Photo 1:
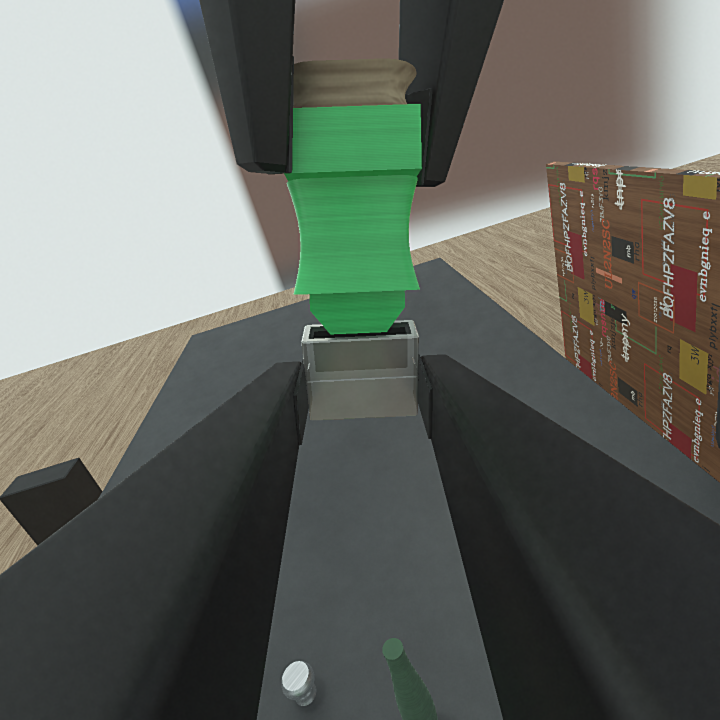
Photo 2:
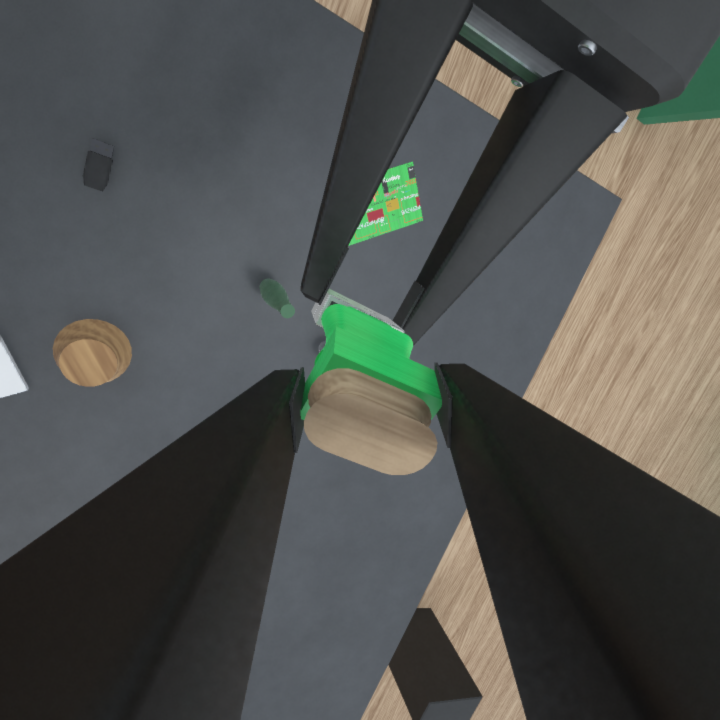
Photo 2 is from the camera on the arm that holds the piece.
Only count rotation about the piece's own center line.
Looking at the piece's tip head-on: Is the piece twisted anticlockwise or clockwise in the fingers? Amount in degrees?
anticlockwise, 30°
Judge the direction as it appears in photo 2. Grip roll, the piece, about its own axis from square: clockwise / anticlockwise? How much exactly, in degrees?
clockwise, 30°
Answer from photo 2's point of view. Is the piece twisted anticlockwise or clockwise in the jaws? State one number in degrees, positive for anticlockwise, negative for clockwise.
-30
